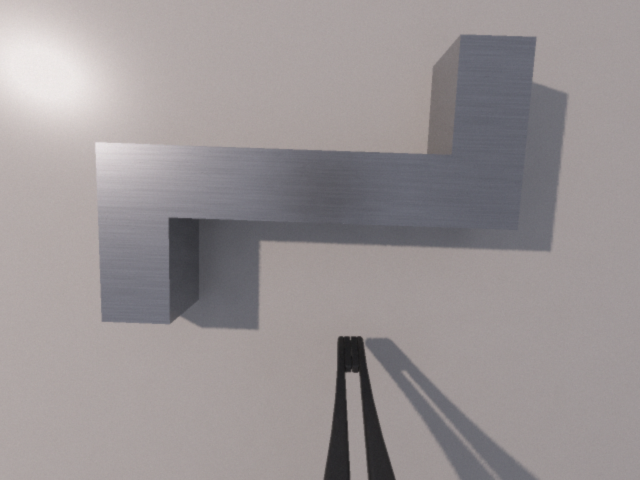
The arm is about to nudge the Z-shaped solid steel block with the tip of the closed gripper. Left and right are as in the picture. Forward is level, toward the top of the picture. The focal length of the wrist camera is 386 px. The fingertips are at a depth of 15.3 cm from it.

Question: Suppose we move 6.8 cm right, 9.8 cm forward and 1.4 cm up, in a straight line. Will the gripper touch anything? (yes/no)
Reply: yes
